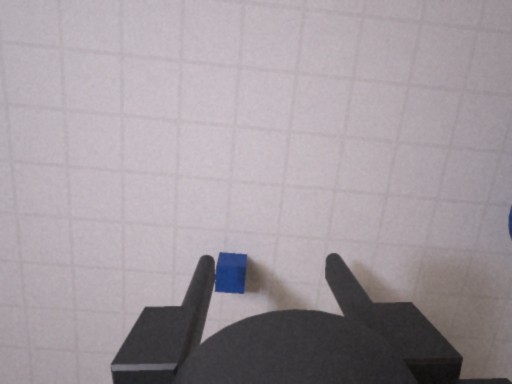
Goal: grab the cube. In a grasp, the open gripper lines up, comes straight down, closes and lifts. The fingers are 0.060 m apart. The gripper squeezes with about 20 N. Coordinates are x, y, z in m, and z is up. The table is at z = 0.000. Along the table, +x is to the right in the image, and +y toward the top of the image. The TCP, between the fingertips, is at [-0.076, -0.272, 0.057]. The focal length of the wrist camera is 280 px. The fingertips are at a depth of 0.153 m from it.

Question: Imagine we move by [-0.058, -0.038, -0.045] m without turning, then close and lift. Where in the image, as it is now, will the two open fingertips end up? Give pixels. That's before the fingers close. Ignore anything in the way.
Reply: [145, 286] and [227, 285]

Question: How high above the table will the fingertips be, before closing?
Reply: 0.011 m

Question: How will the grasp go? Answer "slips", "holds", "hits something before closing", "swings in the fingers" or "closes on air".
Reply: hits something before closing

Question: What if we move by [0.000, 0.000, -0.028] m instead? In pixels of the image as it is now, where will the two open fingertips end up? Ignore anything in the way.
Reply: [220, 248] and [313, 246]

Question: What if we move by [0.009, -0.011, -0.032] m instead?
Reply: [235, 260] and [325, 259]

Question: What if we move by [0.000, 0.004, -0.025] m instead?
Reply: [220, 243] and [315, 242]

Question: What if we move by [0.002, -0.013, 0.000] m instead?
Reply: [220, 290] and [327, 288]

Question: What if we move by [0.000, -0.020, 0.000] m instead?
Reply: [216, 301] and [322, 299]
